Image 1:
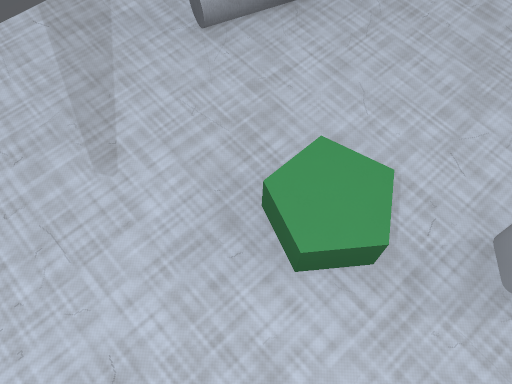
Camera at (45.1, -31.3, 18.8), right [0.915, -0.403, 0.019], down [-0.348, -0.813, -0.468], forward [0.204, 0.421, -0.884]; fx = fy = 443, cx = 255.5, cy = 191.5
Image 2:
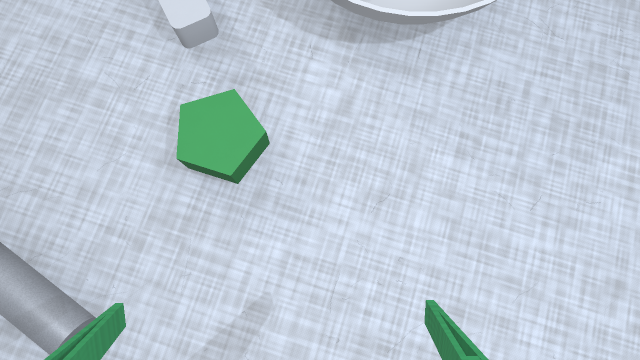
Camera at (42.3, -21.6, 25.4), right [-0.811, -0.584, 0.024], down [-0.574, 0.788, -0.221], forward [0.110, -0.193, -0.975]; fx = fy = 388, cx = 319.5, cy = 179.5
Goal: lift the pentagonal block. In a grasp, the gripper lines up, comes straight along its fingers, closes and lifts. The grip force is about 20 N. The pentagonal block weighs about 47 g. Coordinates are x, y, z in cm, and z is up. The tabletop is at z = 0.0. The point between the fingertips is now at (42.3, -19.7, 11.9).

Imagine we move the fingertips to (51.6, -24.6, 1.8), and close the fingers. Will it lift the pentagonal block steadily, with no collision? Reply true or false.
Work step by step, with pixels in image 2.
Open fingertips: (140, 139) and (297, 139)
Their height above the table: 1.8 cm
Way in: clear.
The fingers overlap it by 0.8 cm from their tips.
Width at the pads: 5.3 cm
Once gripped, the pads press on it head-on.
Weight: about 47 g
Center of mass: (222, 137)
The pads can hold that.
Answer: true

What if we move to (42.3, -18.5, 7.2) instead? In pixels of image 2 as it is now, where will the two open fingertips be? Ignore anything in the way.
(156, 325) and (380, 322)

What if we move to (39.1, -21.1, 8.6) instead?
(245, 324) and (485, 322)

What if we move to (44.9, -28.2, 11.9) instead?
(226, 80) and (485, 81)

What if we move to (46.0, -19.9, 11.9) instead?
(45, 243) and (337, 241)

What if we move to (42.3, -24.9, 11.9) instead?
(224, 189) and (501, 188)
